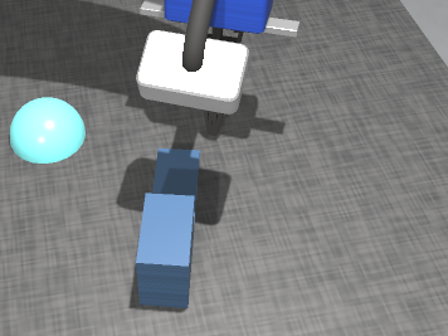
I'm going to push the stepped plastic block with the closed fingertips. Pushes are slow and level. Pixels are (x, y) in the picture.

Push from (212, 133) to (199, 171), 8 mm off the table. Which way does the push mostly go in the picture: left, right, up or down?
down

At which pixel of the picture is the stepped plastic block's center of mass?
(169, 234)

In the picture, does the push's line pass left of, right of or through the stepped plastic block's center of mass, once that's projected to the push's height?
Through it

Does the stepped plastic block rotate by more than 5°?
No.
